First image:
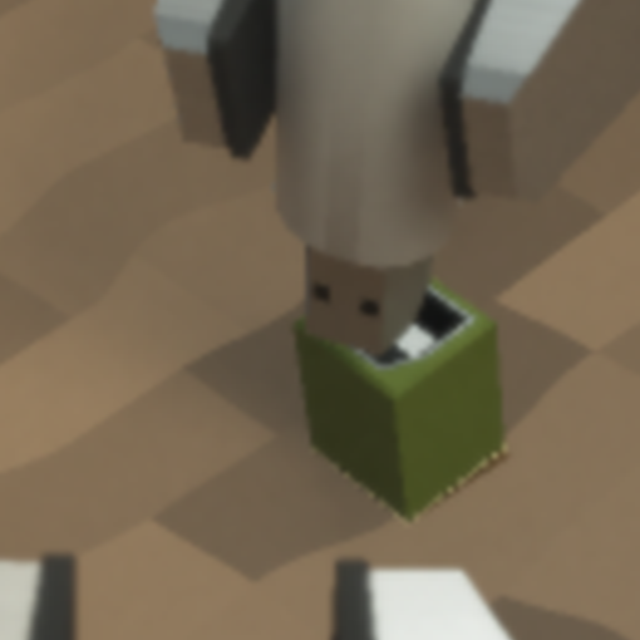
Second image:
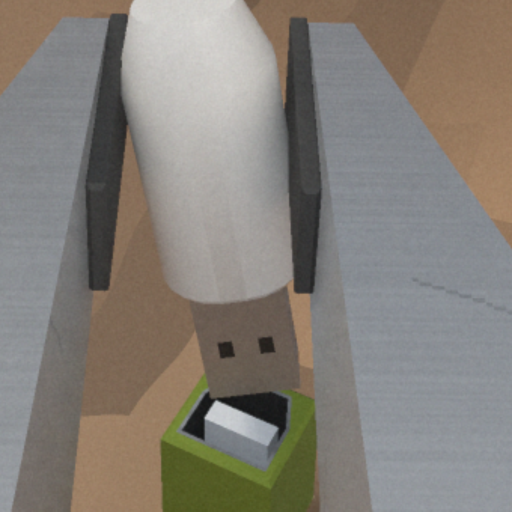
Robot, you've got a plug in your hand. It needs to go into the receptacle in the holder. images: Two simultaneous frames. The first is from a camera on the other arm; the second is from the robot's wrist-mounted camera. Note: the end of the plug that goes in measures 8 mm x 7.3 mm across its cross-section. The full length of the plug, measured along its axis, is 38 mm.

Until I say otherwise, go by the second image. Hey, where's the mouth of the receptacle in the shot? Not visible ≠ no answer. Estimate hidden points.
(241, 417)

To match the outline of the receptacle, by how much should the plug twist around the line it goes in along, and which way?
Clockwise, 27°.

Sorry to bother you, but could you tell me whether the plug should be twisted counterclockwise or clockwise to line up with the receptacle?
Clockwise

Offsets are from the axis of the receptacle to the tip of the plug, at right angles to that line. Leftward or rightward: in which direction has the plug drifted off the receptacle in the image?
Rightward

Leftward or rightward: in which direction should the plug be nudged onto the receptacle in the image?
Leftward

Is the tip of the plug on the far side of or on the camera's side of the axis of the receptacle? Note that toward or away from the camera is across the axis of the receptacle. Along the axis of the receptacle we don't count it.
Far side

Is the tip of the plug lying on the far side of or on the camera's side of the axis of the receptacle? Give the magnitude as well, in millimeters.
Far side, 3 mm

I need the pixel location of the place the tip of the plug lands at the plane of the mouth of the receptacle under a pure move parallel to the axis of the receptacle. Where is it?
(254, 392)

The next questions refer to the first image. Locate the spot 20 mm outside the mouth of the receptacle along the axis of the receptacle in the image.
(370, 116)

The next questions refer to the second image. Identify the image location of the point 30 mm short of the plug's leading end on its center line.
(201, 89)

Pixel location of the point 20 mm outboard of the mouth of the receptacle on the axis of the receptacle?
(244, 257)

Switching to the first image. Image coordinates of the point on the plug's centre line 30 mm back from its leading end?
(379, 26)

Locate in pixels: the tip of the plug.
(360, 307)

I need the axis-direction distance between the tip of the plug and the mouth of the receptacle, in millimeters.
4 mm

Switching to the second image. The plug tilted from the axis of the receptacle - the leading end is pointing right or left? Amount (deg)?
Right, 10 degrees

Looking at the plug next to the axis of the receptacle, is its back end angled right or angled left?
Left

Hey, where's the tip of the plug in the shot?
(255, 364)

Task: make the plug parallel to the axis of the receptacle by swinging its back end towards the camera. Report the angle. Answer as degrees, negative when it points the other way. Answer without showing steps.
5

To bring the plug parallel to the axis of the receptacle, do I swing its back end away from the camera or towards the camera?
Towards

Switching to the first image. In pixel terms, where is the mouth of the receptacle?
(393, 319)

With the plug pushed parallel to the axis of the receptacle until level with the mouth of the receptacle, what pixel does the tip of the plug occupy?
(364, 342)

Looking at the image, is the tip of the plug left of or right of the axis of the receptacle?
Left

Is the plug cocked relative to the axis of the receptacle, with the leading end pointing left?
Yes

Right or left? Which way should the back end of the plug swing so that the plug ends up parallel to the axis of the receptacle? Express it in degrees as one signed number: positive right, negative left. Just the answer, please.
-6
